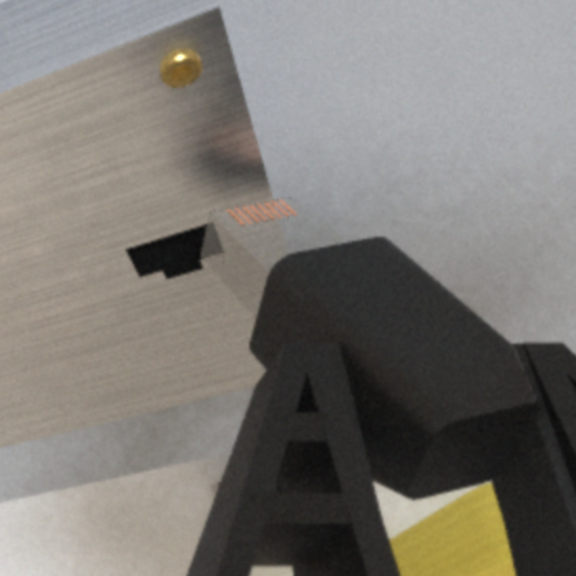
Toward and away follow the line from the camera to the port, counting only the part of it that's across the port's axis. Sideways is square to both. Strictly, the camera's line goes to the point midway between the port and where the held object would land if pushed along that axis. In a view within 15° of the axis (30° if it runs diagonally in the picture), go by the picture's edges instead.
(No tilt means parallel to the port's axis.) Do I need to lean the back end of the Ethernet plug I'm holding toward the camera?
No.

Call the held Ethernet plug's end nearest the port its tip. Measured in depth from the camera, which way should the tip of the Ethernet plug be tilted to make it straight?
Toward the camera

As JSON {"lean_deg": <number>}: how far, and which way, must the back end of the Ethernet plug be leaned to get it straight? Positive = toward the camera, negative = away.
{"lean_deg": -7}

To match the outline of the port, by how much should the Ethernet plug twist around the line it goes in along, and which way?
Anticlockwise, 27°.

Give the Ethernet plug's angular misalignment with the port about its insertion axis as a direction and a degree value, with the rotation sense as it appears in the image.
clockwise 27 deg

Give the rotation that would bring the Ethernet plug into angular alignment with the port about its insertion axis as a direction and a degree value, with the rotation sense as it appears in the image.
anticlockwise 27 deg

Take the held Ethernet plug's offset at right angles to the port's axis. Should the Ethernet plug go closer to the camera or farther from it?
Farther

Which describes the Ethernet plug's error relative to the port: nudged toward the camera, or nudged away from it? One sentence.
It's nudged toward the camera.

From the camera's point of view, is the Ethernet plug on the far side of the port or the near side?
The near side

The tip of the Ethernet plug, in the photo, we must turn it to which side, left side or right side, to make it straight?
right

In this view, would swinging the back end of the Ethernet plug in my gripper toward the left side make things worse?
No

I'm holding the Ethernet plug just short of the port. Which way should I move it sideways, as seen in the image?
Left.

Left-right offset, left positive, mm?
-9.3 mm
